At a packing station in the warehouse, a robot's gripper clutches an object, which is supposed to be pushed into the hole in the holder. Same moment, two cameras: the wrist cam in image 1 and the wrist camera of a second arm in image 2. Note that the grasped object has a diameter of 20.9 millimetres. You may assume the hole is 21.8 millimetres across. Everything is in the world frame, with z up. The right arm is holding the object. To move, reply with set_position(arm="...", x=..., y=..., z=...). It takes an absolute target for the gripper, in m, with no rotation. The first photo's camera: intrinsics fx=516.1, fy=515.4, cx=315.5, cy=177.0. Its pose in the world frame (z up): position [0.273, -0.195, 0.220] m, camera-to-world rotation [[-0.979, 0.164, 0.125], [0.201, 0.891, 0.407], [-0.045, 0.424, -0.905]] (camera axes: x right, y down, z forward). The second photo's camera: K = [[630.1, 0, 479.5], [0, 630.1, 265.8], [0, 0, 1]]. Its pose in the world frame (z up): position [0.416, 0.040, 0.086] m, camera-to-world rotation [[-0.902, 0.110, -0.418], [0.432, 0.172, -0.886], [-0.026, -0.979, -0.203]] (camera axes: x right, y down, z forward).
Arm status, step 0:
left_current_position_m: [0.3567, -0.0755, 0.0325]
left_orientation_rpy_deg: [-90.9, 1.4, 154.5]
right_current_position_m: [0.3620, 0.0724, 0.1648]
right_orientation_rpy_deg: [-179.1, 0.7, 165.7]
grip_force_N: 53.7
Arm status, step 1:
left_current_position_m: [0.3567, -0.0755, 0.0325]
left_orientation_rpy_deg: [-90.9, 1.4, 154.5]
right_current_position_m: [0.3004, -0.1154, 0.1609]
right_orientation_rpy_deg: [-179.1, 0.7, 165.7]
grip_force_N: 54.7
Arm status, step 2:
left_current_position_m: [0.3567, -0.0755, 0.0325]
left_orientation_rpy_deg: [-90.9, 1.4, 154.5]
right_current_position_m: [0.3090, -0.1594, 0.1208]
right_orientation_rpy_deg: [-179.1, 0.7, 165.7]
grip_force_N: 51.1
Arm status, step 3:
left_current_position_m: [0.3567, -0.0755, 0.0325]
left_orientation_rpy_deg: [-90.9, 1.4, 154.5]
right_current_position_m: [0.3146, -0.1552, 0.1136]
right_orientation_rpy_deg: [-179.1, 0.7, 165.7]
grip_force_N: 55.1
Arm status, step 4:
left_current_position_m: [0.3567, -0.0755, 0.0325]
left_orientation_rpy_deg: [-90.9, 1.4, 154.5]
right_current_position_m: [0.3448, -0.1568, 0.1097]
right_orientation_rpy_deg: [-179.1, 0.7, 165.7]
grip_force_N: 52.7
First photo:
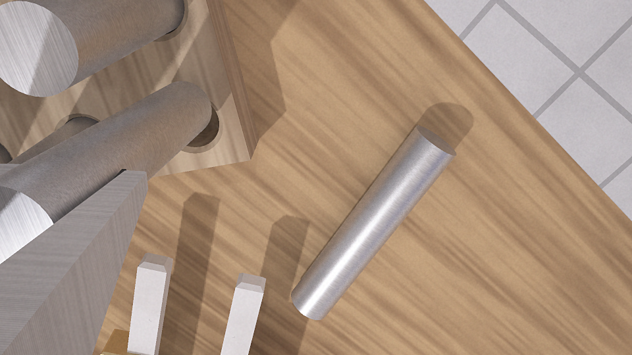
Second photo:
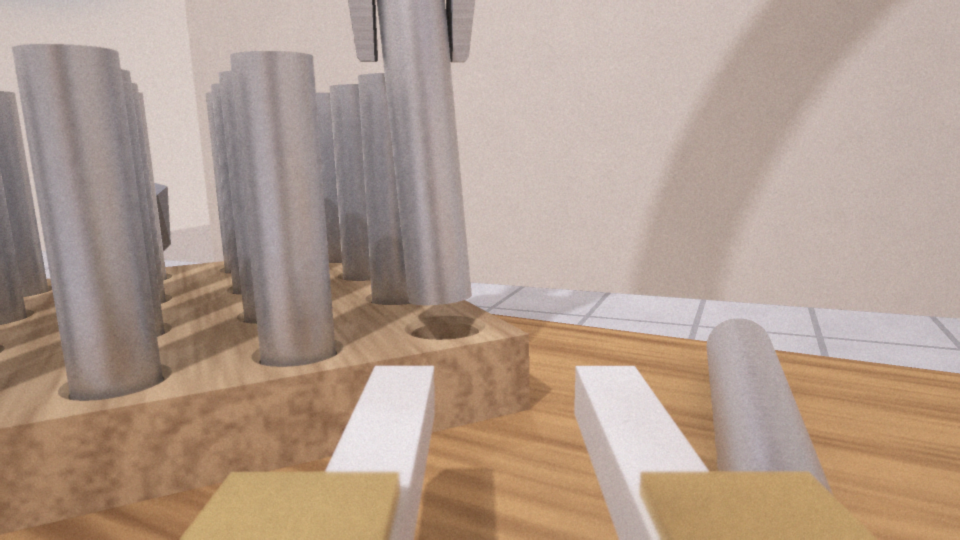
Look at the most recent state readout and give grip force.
52.7 N
